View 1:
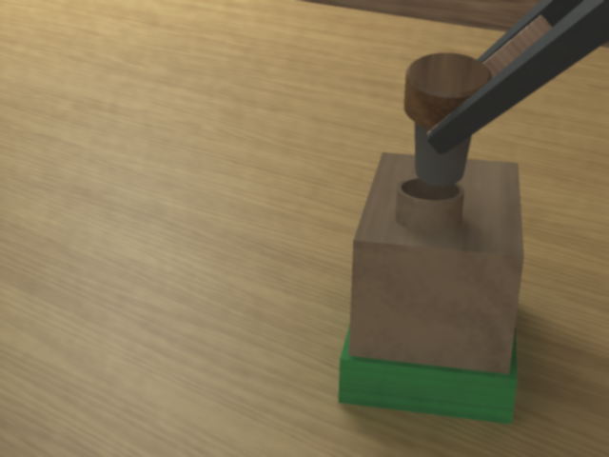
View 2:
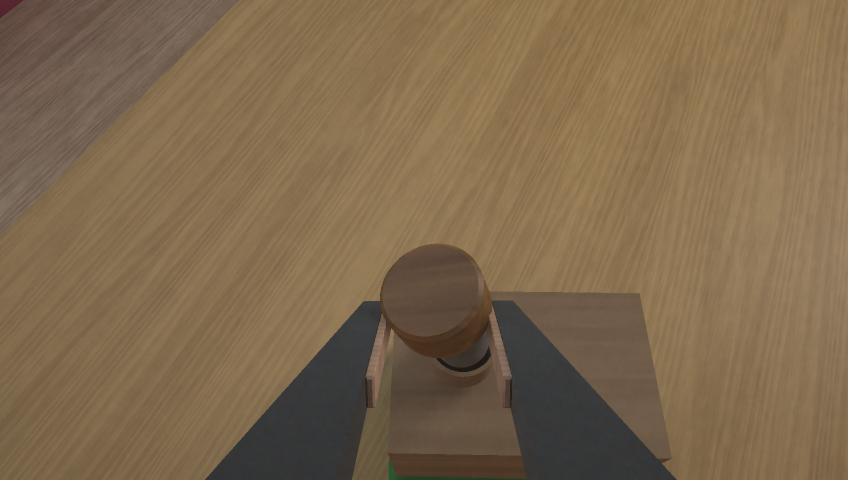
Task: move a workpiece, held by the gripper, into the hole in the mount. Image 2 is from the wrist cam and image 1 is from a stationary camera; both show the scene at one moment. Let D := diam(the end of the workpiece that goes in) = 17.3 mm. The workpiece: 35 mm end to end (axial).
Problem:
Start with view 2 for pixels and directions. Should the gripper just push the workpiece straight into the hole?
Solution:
No. Swing the workpiece's top 15° right and 3° away from the camera, pivoting on its tip. Shift the workpiece 2.3 mm away from the camera. Then slide it straight in.

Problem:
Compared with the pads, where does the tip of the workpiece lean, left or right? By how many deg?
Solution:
right, 14°
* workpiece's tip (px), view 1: (439, 171)
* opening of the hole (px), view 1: (430, 188)
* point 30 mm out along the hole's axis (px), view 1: (437, 94)
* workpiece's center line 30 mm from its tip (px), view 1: (447, 86)
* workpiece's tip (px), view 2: (462, 341)
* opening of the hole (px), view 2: (462, 341)
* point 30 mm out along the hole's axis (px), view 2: (467, 295)
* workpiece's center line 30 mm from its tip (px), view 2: (434, 297)
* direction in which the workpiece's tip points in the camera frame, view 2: [0.27, 0.49, 0.83]
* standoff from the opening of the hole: 6.0 mm
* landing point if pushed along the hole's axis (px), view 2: (461, 348)
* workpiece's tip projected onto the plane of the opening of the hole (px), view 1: (437, 189)

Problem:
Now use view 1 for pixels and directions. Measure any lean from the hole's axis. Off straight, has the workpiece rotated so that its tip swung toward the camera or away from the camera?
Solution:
Away from the camera

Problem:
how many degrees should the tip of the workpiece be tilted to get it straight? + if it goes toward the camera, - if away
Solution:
+15°
